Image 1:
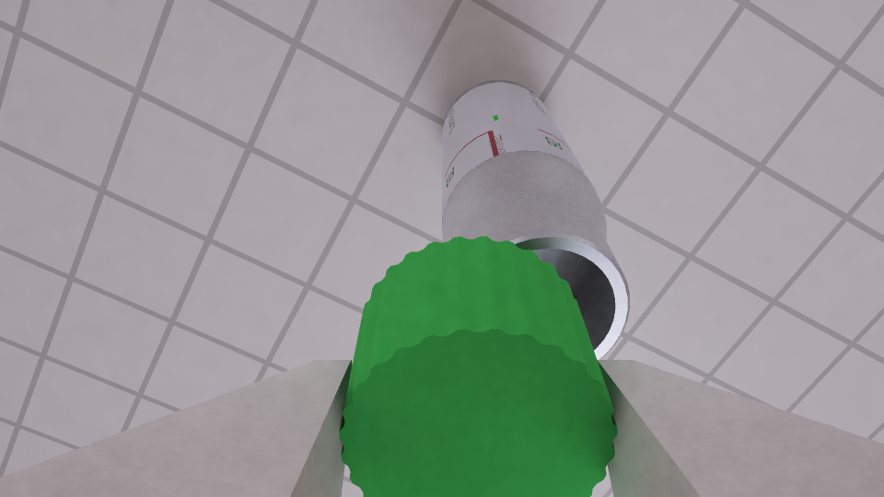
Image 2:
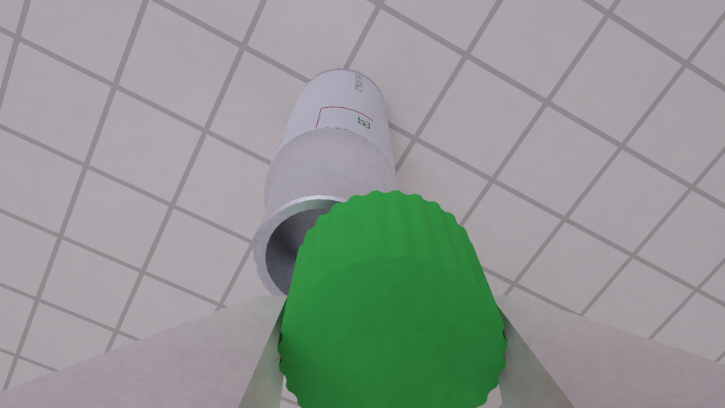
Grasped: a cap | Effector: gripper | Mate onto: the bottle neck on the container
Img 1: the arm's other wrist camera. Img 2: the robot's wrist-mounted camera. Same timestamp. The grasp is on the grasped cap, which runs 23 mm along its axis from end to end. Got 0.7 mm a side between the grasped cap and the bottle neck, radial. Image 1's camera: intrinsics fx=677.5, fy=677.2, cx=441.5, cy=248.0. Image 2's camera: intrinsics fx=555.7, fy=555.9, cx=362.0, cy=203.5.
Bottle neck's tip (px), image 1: (545, 312)
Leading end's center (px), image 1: (470, 335)
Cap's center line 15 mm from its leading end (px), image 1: (475, 401)
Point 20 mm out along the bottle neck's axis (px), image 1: (566, 391)
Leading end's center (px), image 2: (385, 273)
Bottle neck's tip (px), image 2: (322, 260)
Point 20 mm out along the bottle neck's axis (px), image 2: (314, 326)
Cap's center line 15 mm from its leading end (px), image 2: (389, 323)
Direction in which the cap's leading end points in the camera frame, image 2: [0.00, -0.40, 0.92]
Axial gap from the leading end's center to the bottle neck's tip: 5.7 mm
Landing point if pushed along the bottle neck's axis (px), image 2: (384, 257)
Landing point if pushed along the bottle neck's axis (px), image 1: (469, 315)

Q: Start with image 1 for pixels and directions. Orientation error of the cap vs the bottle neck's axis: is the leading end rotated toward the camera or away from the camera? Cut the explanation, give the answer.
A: Toward

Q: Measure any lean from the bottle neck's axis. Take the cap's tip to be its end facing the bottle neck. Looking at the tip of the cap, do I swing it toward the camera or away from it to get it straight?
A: Away

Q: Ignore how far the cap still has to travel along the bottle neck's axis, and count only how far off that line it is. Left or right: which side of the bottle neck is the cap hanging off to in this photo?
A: left

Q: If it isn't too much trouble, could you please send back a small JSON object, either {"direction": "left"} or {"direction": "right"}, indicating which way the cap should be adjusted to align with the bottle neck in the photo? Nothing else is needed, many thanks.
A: {"direction": "right"}
